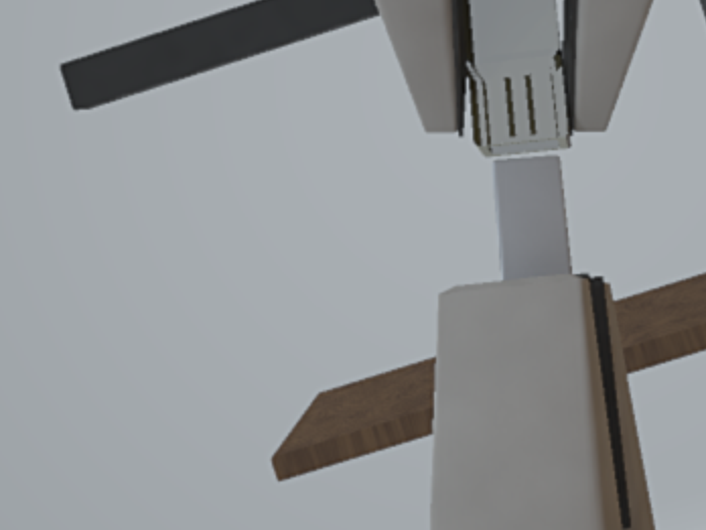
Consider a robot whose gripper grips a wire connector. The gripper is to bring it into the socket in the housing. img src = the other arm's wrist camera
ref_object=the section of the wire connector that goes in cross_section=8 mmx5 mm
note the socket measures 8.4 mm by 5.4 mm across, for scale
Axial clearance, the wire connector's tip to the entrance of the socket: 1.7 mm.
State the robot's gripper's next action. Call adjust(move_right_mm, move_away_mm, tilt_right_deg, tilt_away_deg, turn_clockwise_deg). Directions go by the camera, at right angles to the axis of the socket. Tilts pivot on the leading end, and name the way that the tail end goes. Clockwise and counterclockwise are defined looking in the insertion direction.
adjust(0.0, 0.1, 0, 0, -9)
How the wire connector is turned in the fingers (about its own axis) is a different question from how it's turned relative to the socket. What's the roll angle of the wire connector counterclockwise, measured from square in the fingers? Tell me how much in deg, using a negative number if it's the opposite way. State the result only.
-19.1
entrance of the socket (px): [524, 147]
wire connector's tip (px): [525, 160]
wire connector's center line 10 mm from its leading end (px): [533, 244]
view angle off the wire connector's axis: 79.5°
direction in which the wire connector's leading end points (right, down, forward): [-0.09, -0.96, 0.27]
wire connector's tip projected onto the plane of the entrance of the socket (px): [523, 147]
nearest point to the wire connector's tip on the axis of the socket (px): [525, 161]
